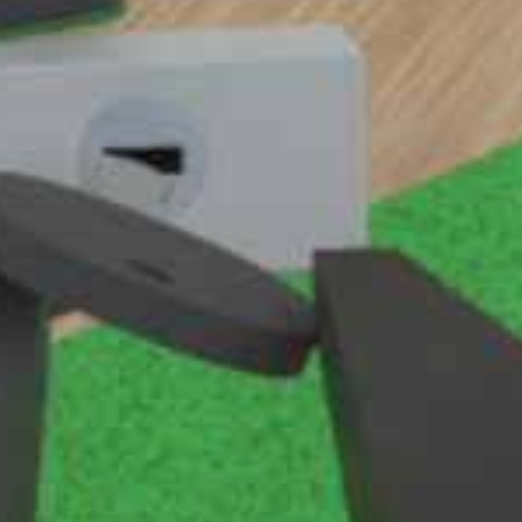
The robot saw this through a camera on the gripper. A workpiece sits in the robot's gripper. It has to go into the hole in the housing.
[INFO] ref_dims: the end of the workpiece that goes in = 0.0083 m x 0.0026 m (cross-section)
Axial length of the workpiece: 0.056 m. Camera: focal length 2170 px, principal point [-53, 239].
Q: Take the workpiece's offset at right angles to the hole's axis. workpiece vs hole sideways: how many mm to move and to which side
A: 0.8 mm, right
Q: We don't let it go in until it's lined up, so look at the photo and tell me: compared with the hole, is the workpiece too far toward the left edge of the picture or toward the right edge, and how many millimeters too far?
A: Toward the left edge, 0.8 mm
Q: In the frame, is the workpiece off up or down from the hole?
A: up
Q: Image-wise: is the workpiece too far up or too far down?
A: Too far up
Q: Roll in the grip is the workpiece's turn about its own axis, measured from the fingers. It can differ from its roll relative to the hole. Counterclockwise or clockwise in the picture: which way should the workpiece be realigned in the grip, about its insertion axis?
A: counterclockwise
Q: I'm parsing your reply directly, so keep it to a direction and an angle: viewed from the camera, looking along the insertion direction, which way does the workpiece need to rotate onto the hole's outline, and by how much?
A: counterclockwise 24°
